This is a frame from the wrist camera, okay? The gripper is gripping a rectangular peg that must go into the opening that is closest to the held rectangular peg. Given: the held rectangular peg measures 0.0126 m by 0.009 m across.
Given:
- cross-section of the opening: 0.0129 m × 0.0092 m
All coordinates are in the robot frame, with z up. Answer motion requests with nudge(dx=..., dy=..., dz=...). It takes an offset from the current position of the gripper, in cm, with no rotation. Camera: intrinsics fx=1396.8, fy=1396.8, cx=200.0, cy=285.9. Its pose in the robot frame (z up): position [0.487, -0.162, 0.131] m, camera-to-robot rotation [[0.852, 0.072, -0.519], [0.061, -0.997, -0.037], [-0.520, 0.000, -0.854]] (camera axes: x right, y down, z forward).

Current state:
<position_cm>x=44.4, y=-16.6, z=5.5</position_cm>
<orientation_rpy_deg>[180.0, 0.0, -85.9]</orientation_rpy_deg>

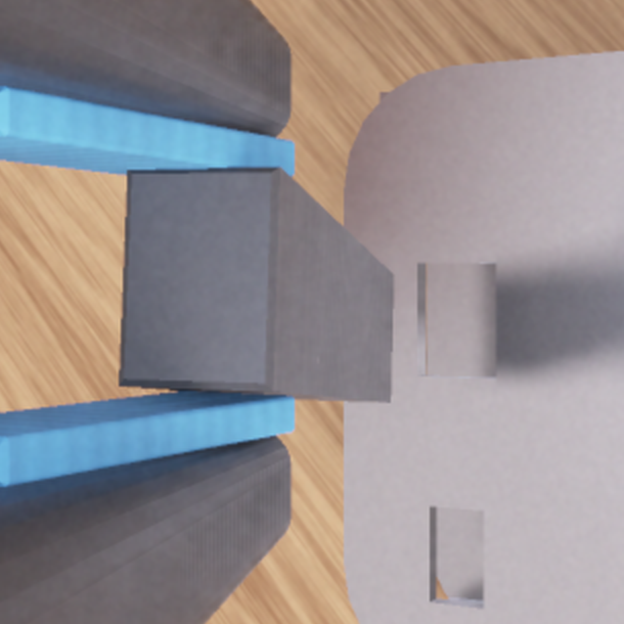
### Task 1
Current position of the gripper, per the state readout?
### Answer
x=44.4, y=-16.6, z=5.5
